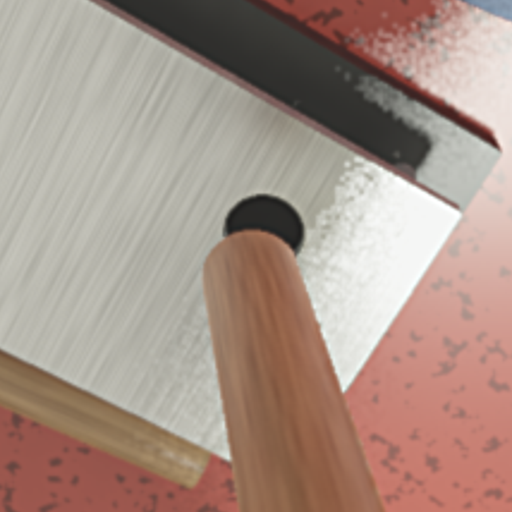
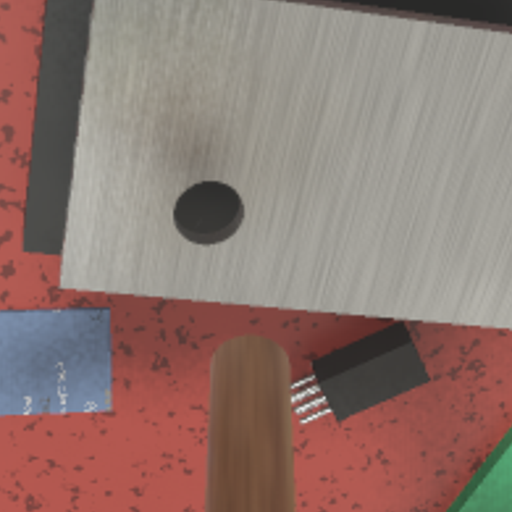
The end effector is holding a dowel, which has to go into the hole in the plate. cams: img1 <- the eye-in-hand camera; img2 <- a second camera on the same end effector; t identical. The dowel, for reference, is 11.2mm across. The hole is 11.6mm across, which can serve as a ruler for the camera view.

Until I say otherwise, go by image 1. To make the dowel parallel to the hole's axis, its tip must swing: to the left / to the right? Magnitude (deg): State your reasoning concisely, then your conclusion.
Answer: Tip at (250, 276)
30 mm back along its center line: (281, 394)
If it were straight, that would be at (229, 400)
The difference has a component of 50.2 px to the right
At about 10.79 px/mm, that's 50.2 / 10.79 = 4.7 mm
Its rear end leans asin(4.7 / 30) = 9° that way, so its tip points to the left
So: 9° right
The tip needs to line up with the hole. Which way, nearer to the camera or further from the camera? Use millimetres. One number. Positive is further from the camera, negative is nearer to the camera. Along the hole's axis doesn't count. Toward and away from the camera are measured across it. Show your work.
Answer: Image 1: tip at (250, 276), hole at (264, 233)
Image 2: tip at (250, 366), hole at (208, 213)
Let g be the gap along the axis, d the offset away from image 1's camera, and s the offset to the right in image 1
s ≈ -0.7 mm
In image 1 it looks 5.1 mm out along the axis: 0.36 g + 0.93 d + 0.01 s = 5.1
In image 2 it looks 22.2 mm out along the axis: 0.48 g - 0.88 d - 0.06 s = 22.2
Solving: g = 32.9 mm, d = -7.2 mm
So: 7.2
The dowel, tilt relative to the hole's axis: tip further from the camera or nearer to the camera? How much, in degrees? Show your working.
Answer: Tip at (250, 276)
30 mm back along its center line: (281, 394)
If it were straight, that would be at (229, 400)
The difference has a component of 12.3 px nearer to the camera
At about 9.47 px/mm, that's 12.3 / 9.47 = 1.3 mm
Its rear end leans asin(1.3 / 30) = 2° that way, so its tip points further from the camera
So: 2° further
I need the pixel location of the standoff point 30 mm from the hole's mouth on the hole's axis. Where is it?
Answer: (249, 322)
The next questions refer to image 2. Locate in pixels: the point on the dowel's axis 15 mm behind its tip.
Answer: (250, 438)
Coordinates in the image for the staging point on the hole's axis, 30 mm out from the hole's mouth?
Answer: (234, 313)
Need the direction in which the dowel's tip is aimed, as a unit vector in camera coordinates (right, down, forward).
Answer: [0.04, -0.63, 0.77]
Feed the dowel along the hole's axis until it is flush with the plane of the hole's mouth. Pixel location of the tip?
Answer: (219, 250)
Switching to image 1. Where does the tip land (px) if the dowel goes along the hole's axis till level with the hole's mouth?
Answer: (267, 184)
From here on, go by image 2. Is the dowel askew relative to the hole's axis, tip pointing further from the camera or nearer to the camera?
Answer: Nearer
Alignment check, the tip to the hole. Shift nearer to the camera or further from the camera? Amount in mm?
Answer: 7.2 mm nearer
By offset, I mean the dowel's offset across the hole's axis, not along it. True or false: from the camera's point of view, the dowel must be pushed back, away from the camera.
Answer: False
